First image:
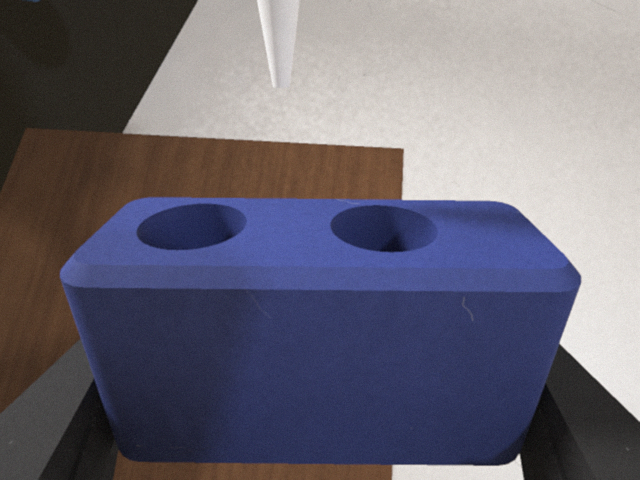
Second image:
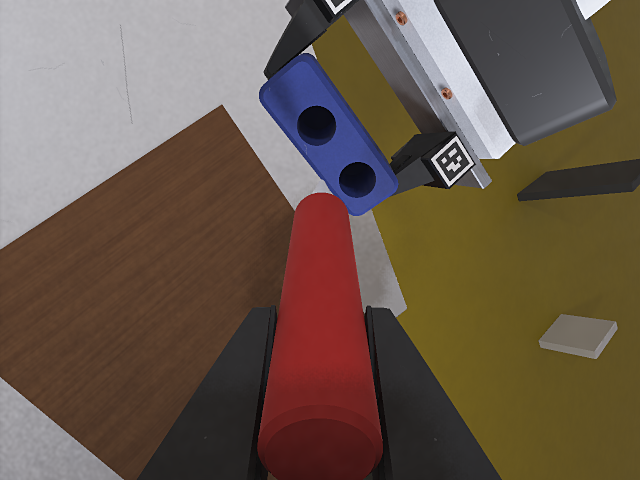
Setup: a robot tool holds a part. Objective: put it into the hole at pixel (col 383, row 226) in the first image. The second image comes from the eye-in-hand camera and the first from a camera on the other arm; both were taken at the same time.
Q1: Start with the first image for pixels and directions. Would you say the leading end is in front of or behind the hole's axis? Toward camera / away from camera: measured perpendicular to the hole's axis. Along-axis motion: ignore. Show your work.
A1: Leading end at x=281, y=86, hole at x=383, y=226
Gap along the axis ≈ 16.5 mm
Pushed straight in, it lands at x=285, y=201
Its miss has a component of 22.5 px away from the viewer
Scale that way ≈ 2.87 px/mm
Offset = 22.5 / 2.87 = 7.8 mm
So: behind

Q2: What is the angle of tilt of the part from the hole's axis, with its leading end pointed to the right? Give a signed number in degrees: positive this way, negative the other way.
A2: 0

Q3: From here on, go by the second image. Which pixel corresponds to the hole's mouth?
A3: x=316, y=126

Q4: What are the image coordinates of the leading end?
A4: x=321, y=182

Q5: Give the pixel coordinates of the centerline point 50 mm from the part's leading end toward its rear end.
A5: x=321, y=249

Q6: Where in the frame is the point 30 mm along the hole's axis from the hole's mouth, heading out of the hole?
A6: x=315, y=145

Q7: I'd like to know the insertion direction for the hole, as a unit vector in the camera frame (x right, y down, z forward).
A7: [0.01, -0.44, 0.90]

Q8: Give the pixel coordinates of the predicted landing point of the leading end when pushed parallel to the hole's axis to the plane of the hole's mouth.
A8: x=321, y=169

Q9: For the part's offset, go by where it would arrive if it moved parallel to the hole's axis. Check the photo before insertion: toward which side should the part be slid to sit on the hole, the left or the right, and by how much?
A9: The left, 1.9 mm

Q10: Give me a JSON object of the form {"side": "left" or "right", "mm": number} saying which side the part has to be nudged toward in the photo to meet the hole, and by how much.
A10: {"side": "left", "mm": 1.9}
